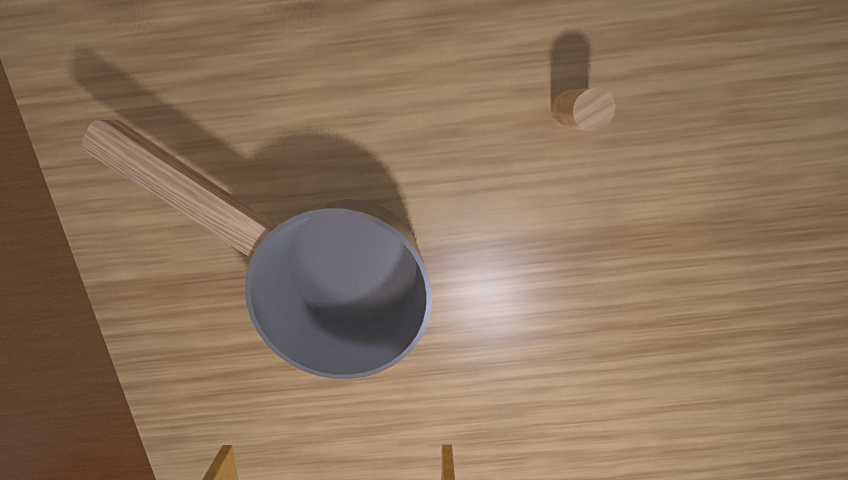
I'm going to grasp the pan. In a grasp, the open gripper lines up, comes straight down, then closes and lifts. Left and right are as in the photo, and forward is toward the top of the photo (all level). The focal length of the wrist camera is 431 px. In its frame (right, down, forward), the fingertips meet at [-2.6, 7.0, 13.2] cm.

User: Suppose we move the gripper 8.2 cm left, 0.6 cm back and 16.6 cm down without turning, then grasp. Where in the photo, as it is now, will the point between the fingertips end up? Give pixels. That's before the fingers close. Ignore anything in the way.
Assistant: [264, 279]

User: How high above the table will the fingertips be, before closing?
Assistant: 3.9 cm

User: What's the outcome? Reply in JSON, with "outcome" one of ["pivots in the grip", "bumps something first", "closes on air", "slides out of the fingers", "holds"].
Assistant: {"outcome": "holds"}
